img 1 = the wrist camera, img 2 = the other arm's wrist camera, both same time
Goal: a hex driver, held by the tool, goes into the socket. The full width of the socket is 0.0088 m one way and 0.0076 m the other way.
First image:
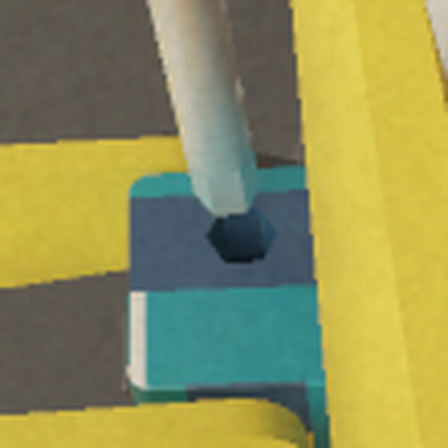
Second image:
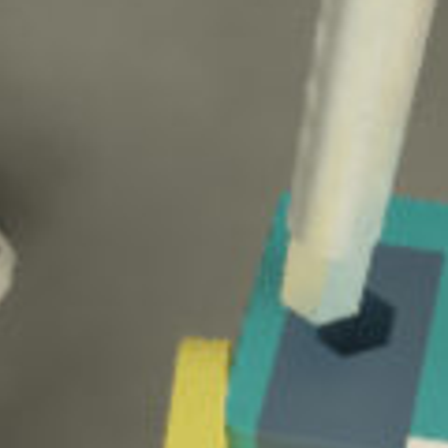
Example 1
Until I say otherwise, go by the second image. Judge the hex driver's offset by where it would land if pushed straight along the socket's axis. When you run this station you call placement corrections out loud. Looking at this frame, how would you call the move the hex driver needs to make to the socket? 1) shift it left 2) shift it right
2
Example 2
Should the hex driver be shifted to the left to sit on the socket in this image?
No
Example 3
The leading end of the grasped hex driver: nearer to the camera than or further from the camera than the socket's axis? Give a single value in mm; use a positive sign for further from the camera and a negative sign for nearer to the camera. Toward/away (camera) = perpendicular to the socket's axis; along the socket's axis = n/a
-0.6
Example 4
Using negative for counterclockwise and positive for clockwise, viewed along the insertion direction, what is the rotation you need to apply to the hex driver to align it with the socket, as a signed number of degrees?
+5°
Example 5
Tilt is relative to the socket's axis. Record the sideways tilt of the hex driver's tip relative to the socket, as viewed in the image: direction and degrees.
Left, 7°
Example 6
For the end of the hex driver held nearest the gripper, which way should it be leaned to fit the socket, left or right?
left
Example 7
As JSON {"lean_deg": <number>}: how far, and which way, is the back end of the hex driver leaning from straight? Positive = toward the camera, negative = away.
{"lean_deg": 3}
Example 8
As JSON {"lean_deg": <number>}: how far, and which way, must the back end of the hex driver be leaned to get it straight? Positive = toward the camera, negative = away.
{"lean_deg": -3}
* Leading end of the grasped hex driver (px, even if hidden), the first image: (227, 190)
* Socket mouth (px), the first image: (241, 235)
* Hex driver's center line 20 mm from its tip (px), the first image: (207, 97)
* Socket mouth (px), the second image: (352, 320)
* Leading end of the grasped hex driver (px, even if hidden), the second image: (320, 292)
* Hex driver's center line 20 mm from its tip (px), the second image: (349, 143)
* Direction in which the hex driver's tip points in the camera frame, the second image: [-0.08, 0.52, 0.85]
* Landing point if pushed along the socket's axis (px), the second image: (321, 326)
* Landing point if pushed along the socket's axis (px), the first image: (231, 216)
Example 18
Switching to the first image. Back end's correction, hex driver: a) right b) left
a
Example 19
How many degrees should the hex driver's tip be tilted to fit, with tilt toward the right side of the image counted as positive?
-2°
